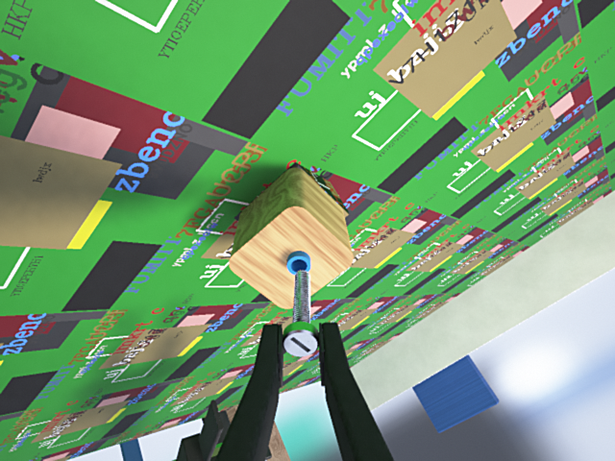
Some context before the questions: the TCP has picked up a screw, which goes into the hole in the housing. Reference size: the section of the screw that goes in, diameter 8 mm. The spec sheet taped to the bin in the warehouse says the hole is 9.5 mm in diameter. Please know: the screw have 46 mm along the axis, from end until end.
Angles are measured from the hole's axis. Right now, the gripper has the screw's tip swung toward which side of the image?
Right

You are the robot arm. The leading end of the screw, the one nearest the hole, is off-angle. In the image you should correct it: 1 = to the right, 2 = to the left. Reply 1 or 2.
2

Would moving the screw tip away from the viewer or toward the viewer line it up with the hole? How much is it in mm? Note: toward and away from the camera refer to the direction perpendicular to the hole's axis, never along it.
Away, 11.8 mm

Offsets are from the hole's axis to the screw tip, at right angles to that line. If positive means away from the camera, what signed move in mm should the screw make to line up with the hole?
+11.8 mm
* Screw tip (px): (302, 276)
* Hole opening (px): (299, 266)
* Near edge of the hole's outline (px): (298, 259)
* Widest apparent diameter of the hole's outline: 17 px
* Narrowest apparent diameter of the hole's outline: 13 px
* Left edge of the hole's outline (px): (290, 266)
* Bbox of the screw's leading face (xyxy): [295, 270, 310, 282]
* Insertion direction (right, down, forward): [-0.03, -0.51, 0.86]
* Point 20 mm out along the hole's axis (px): (299, 288)
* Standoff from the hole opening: 25.0 mm
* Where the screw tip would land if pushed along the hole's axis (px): (301, 248)
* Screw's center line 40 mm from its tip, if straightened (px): (304, 334)
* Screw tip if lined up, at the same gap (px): (299, 294)
